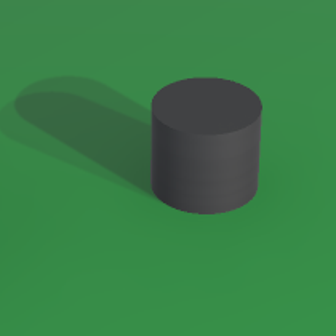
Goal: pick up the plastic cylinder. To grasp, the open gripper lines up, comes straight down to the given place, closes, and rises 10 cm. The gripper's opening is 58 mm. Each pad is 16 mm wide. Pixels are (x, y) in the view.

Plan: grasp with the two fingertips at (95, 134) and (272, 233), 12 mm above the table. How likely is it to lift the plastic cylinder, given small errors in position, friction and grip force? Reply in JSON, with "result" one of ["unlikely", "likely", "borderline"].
{"result": "unlikely"}
